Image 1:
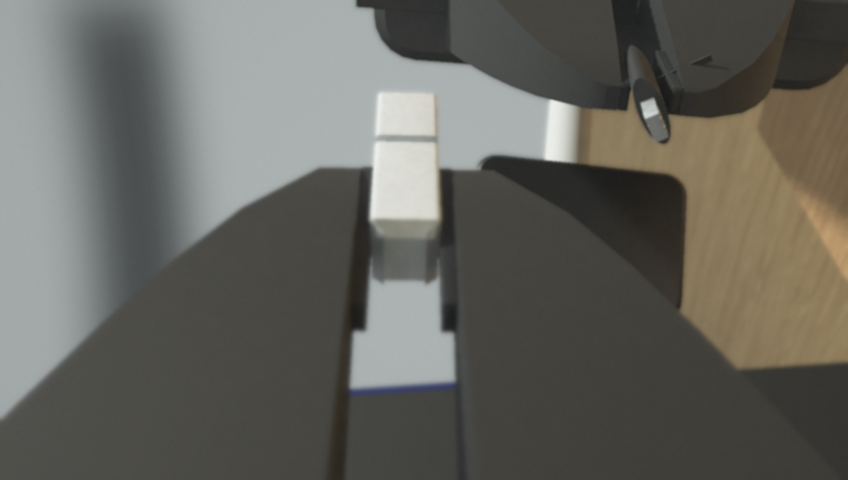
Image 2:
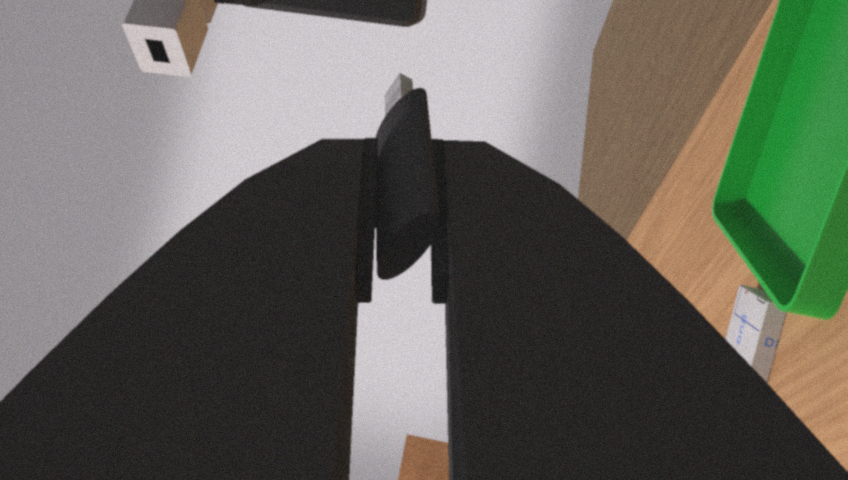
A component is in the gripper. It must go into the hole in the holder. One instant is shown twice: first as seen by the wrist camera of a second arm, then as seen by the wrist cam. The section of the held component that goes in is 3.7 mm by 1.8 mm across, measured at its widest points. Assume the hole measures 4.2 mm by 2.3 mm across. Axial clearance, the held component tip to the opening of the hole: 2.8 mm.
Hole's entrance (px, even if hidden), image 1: [407, 123]
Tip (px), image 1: [656, 127]
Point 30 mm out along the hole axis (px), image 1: [409, 7]
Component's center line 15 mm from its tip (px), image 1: [647, 97]
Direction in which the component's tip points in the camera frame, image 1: [-0.17, 0.41, -0.89]
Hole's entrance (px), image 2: [157, 51]
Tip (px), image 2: [398, 86]
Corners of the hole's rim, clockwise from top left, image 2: [144, 38], [162, 40], [170, 63], [153, 61]
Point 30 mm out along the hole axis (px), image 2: [76, 250]
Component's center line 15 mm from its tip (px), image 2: [402, 159]
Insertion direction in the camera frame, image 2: [0.14, -0.85, 0.50]
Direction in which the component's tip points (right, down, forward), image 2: [-0.05, -0.67, 0.74]
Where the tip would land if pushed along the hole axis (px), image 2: [401, 69]
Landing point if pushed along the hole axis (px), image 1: [661, 141]
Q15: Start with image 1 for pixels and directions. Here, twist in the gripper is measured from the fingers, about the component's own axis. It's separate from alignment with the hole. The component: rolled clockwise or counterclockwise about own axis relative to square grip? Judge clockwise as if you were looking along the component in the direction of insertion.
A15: Clockwise
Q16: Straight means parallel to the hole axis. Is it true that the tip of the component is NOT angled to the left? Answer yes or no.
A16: no
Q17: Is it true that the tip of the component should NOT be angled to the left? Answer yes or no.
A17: yes
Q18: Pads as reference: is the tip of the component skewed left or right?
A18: Left
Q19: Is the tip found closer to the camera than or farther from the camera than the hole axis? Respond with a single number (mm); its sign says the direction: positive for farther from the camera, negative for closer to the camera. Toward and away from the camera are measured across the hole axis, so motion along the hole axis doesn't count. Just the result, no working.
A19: 10.1
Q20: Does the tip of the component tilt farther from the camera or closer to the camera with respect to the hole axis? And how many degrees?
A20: 20° closer
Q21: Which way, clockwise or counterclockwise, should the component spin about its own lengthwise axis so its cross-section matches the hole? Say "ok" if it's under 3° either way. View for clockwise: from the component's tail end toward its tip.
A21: Counterclockwise
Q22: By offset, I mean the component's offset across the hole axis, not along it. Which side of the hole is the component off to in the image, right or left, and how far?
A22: Right, 30.4 mm
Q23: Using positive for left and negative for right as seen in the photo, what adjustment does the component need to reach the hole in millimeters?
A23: +30.4 mm
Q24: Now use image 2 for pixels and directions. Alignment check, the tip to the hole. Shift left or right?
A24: Left
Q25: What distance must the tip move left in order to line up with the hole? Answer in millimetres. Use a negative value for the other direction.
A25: 29.6
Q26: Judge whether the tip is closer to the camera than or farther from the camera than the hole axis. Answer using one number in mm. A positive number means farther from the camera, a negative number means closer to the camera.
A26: -12.3
